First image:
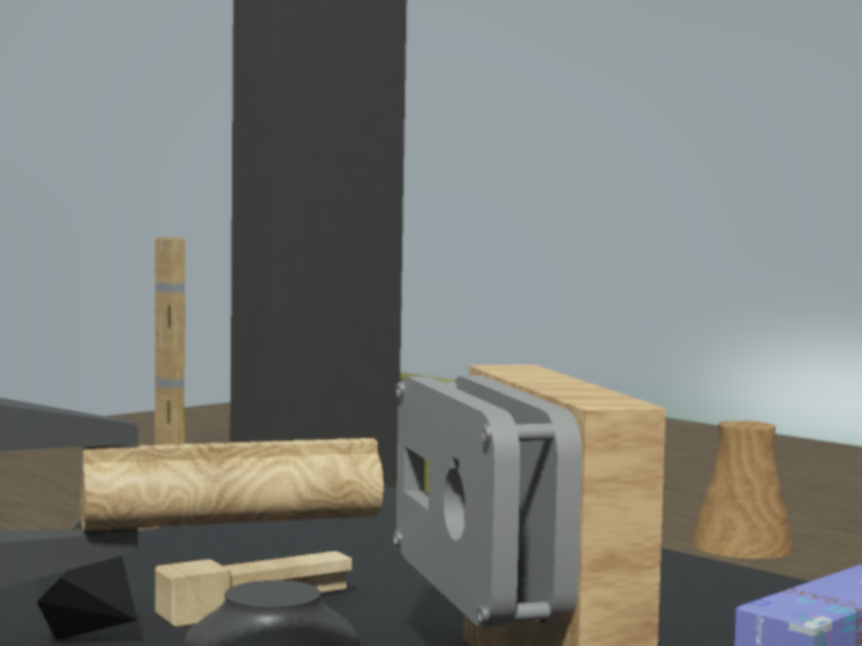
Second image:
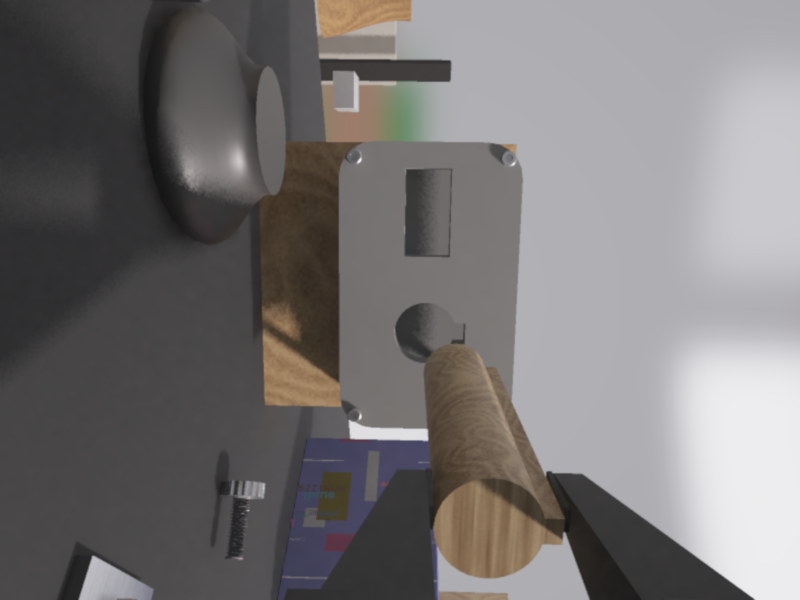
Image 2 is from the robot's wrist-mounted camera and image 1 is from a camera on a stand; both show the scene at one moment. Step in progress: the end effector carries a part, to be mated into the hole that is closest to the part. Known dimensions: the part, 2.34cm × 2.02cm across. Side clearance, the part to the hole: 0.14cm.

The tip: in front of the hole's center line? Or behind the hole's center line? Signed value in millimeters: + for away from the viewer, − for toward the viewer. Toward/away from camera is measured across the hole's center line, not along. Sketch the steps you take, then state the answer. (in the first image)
The first image: tip at [373, 483], hole at [454, 503]
The second image: tip at [454, 373], hole at [425, 333]
Let g be the gap along the axis, d the offset away from the first image's camera, and s the offset downward in the first image
s ≈ -7.4 mm
In the first image it looks 24.2 mm out along the axis: 0.95 g + 0.3 d = 24.2
In the second image it looks 13.9 mm out along the axis: 0.23 g - 0.97 d + 0.1 s = 13.9
Solving: g = 28.1 mm, d = -8.4 mm
Answer: -8.4

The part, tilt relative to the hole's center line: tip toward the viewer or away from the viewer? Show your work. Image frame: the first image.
If it were straight, the part would be seen about 76° from end-on
It's seen about 74° from end-on
Its tail end leans 76 - 74 = 2° toward the viewer, so its tip points away from the viewer
Answer: away
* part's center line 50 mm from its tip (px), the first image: [210, 489]
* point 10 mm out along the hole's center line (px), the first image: [423, 505]
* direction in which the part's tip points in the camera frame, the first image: [0.95, 0.00, 0.31]
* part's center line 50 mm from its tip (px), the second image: [469, 440]
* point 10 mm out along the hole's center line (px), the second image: [425, 339]
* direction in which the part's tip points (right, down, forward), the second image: [0.02, -0.20, 0.98]
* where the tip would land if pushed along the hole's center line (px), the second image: [449, 351]
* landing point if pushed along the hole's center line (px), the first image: [461, 479]

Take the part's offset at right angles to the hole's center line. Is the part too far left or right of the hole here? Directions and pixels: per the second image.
right

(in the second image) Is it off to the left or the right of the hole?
right
